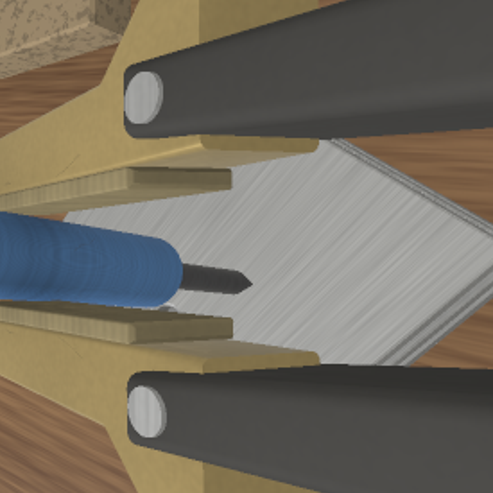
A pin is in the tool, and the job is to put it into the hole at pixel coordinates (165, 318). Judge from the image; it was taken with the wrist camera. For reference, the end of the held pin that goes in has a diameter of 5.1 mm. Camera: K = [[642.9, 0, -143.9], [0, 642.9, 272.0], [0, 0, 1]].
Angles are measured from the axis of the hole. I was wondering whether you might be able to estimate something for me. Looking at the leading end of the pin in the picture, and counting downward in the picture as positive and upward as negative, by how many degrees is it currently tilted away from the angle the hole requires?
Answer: +3°

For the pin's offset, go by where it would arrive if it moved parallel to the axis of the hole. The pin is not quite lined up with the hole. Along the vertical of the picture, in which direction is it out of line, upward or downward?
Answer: Upward

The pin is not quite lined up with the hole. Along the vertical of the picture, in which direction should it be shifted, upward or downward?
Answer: Downward

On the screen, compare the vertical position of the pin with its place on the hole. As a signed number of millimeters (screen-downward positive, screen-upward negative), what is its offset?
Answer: -7 mm

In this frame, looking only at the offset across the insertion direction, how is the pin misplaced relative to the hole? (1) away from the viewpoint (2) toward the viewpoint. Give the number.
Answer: 2

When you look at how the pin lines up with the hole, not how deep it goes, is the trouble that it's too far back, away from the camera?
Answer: No
